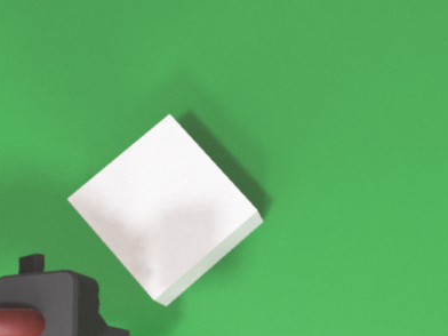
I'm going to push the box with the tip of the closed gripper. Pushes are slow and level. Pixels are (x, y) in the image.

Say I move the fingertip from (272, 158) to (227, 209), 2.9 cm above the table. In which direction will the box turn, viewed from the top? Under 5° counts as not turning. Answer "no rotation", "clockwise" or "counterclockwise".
clockwise
